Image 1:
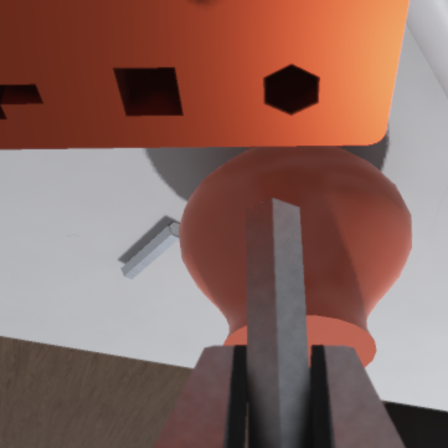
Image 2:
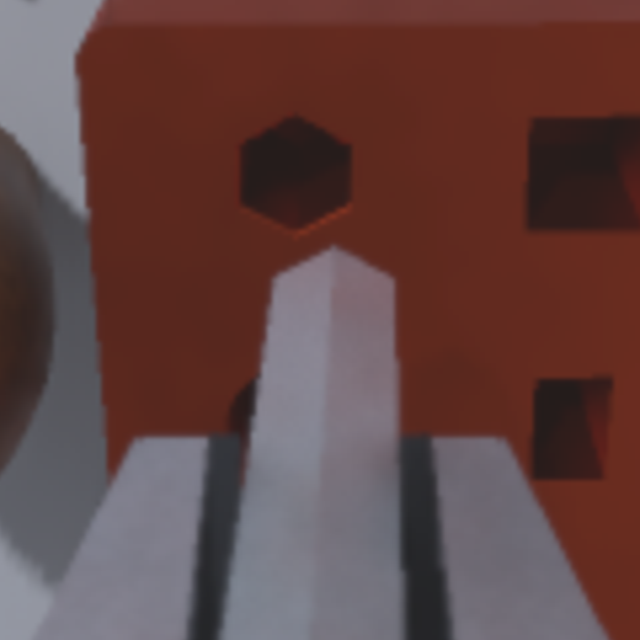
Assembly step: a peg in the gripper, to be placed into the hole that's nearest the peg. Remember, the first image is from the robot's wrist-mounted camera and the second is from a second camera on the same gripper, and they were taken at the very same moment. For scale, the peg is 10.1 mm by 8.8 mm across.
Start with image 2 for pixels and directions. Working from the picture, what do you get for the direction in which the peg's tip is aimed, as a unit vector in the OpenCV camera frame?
[0.03, -0.42, 0.91]
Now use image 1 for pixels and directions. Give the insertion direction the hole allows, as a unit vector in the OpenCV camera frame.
[-0.01, -0.85, 0.53]
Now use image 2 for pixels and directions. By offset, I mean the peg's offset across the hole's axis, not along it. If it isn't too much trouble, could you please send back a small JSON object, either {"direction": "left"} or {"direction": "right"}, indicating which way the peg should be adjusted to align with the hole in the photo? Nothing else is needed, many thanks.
{"direction": "left"}
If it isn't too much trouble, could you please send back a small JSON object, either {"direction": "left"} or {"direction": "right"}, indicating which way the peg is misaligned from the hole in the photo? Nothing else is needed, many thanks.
{"direction": "right"}
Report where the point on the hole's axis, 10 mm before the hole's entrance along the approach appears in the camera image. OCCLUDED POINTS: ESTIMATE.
[291, 218]
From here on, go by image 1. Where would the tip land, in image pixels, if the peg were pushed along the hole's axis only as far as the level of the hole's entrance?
[272, 95]
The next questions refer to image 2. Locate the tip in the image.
[334, 305]
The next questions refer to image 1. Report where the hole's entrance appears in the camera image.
[291, 90]
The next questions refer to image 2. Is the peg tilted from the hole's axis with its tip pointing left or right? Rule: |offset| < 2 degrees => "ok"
ok
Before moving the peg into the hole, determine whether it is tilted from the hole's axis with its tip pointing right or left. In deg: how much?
right, 1 degree
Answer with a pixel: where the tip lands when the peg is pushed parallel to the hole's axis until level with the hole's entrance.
[335, 166]
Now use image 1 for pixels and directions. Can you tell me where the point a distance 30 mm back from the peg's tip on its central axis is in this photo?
[278, 381]
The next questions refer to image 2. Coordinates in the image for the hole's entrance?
[294, 176]
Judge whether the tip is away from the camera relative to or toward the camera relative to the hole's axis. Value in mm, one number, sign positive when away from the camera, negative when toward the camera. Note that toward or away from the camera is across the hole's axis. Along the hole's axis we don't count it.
-1
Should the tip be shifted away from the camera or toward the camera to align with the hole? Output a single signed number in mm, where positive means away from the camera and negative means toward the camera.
1
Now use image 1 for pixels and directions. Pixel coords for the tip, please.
[272, 214]
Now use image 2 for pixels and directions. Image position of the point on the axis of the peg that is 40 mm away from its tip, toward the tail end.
[315, 622]
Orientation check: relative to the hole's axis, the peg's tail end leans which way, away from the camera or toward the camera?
toward
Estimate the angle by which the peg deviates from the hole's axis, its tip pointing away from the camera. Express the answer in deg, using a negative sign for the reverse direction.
2
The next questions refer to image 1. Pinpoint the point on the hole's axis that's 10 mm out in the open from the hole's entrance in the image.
[292, 128]
